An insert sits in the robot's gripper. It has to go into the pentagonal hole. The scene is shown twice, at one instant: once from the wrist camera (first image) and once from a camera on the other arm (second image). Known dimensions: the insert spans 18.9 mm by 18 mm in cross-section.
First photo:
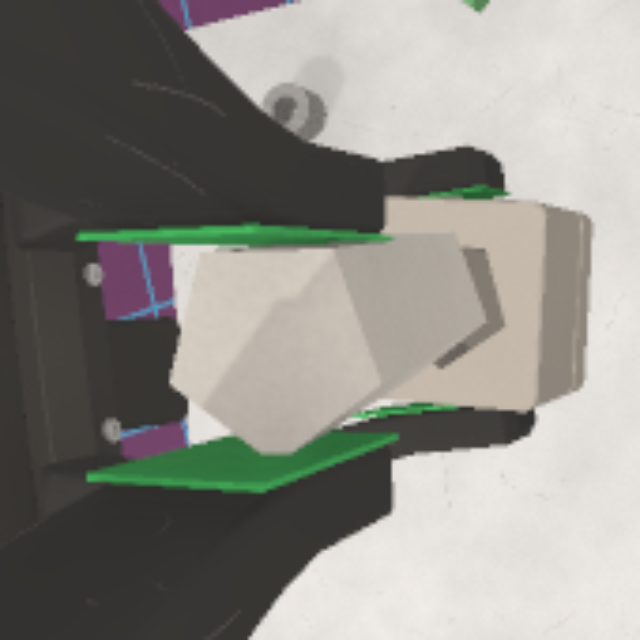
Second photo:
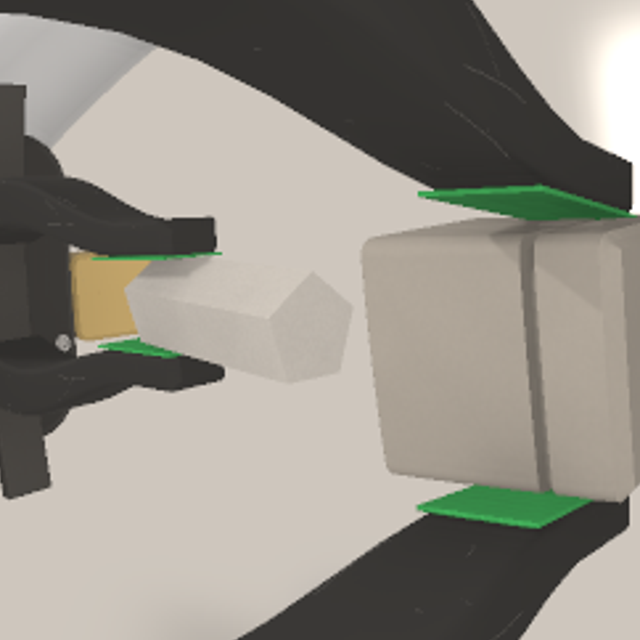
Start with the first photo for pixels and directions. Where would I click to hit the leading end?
[411, 297]

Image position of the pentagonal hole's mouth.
[444, 301]

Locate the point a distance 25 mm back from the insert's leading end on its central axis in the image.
[358, 316]

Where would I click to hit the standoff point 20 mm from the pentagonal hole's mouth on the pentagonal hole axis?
[395, 304]

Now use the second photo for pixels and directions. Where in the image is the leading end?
[313, 330]

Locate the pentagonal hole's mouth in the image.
[434, 337]

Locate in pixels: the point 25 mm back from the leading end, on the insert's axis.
[230, 314]

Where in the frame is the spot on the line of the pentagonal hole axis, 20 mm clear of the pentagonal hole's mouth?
[330, 332]

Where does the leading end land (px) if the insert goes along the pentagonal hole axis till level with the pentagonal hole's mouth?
[457, 337]

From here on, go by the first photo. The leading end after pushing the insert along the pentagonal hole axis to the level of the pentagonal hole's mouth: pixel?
[481, 295]

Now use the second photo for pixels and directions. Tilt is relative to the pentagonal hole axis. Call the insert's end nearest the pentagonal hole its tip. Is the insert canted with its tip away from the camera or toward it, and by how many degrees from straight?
Tip toward the camera, 7°

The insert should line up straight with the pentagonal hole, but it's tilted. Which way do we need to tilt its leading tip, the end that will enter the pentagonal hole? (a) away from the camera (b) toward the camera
a

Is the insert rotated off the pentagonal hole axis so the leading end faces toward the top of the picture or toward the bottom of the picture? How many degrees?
5° down

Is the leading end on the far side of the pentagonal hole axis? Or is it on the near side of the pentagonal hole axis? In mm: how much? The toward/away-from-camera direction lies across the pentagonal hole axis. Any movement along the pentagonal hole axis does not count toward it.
5.9 mm to the far side
